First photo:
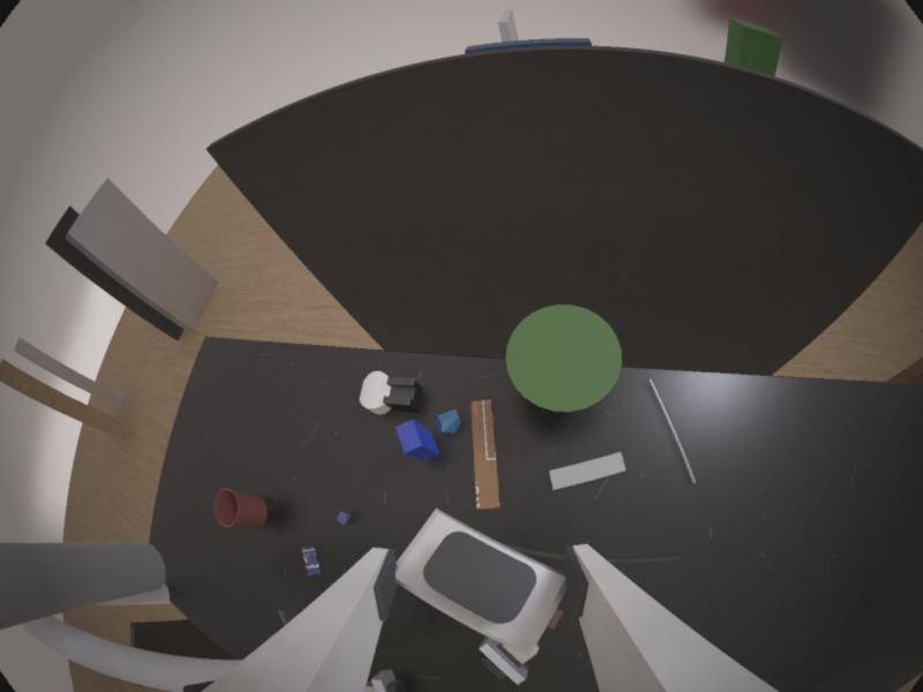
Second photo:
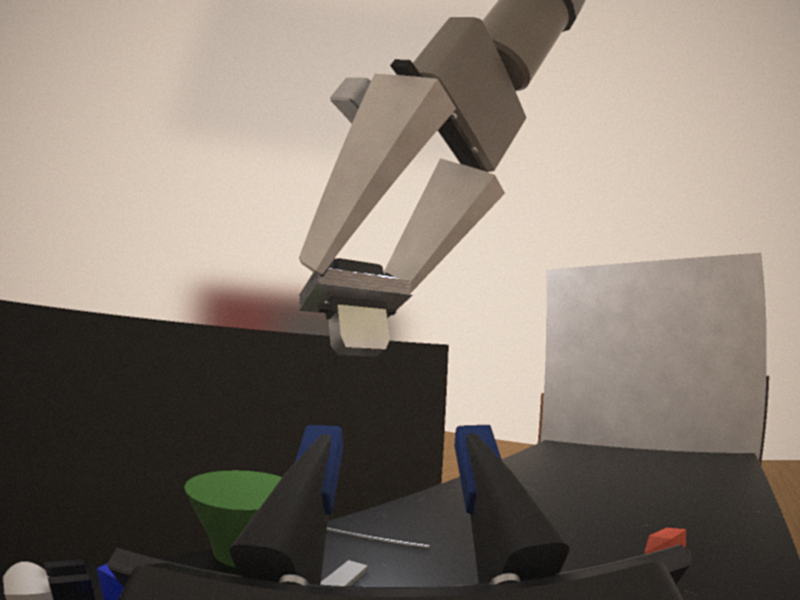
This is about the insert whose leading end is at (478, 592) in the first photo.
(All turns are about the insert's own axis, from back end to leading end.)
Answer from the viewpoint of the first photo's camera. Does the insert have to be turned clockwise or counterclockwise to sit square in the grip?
Counterclockwise

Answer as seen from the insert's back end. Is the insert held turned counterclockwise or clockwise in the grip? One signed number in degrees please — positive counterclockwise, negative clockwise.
-31

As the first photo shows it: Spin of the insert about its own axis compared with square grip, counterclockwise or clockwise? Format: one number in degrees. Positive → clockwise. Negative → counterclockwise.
31
